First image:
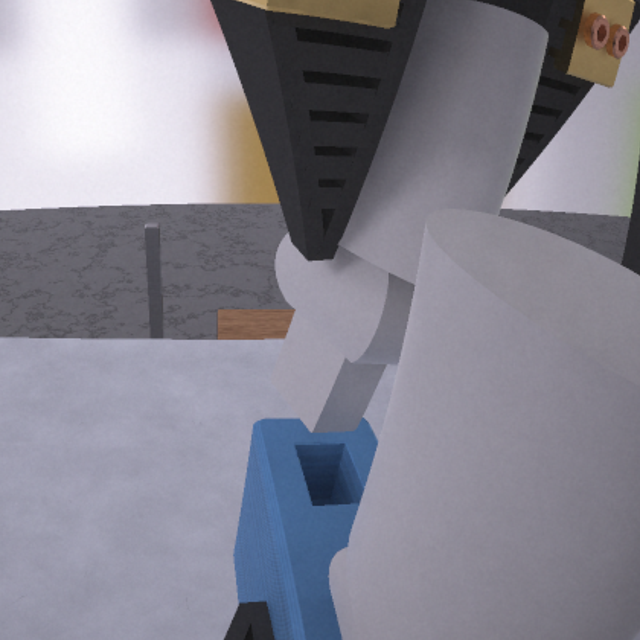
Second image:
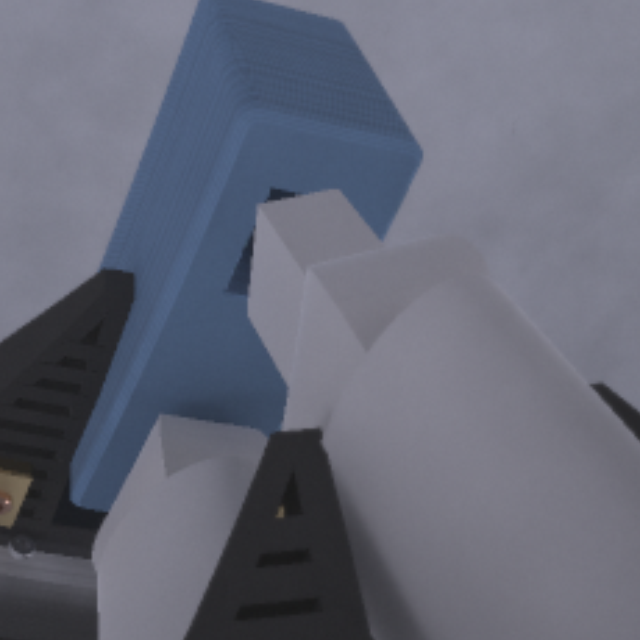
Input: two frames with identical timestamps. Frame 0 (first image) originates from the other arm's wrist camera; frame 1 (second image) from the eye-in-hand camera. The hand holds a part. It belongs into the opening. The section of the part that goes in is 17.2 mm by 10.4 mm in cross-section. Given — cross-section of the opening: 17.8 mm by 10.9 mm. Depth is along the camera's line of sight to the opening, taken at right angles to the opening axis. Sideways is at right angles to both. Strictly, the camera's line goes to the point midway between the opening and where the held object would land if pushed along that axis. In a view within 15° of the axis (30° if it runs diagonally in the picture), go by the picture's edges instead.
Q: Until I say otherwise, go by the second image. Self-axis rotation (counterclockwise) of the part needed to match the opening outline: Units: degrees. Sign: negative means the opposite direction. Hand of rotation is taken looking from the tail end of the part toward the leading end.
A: -17

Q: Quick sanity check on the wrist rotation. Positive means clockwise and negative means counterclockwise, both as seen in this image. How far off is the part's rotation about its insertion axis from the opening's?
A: -17°

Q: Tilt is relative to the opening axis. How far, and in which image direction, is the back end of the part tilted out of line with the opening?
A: 11° to the right

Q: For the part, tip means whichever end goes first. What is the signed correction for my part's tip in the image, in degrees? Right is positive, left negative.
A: 11°

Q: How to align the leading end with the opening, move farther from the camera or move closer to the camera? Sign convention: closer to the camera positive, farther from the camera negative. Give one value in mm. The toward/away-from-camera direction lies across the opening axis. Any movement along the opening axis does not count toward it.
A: -8

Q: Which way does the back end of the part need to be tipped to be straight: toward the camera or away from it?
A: The back end needs to be tipped toward the camera.

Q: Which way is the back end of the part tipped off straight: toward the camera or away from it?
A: The back end is tipped away from the camera.
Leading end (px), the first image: x=311, y=406
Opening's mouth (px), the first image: x=330, y=471
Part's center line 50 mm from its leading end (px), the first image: x=405, y=149
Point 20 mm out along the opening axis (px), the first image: x=350, y=383
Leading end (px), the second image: x=289, y=250
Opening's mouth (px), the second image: x=285, y=250
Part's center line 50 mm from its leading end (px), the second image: x=499, y=559
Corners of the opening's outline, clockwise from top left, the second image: x=272, y=189, x=347, y=204, x=297, y=306, x=225, y=293
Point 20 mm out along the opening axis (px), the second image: x=314, y=345
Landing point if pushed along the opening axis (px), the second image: x=275, y=203
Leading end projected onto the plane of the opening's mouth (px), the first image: x=302, y=449

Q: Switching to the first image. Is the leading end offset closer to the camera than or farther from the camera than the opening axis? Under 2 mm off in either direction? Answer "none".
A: Farther

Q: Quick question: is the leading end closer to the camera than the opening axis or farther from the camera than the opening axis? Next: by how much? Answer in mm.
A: Farther, 5 mm
